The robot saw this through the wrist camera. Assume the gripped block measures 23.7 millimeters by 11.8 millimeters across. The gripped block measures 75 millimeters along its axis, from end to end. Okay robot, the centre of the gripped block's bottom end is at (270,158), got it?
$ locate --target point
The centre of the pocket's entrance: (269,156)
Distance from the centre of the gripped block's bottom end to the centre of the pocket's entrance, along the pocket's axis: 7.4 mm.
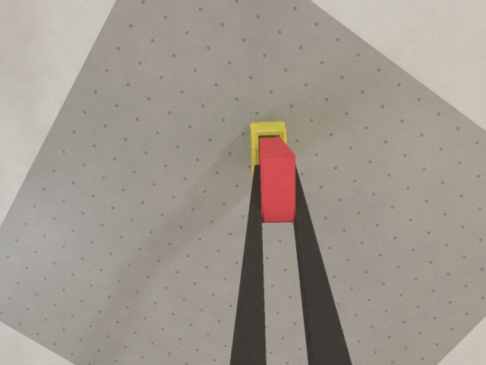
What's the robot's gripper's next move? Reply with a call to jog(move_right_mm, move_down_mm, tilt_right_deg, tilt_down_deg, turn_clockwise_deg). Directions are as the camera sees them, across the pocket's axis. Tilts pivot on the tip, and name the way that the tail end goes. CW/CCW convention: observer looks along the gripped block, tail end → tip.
jog(0.0, 0.0, 0, 0, 0)
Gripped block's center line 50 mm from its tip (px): (274,176)
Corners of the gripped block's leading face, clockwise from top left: (260,139), (278,138), (279,176), (262,177)
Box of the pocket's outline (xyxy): [258, 134, 281, 177]
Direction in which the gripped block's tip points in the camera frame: [0.05, -0.22, 0.97]
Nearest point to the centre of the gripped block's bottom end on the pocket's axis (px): (270,158)
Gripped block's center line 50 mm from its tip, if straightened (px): (274,176)
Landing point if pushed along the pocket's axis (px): (269,156)
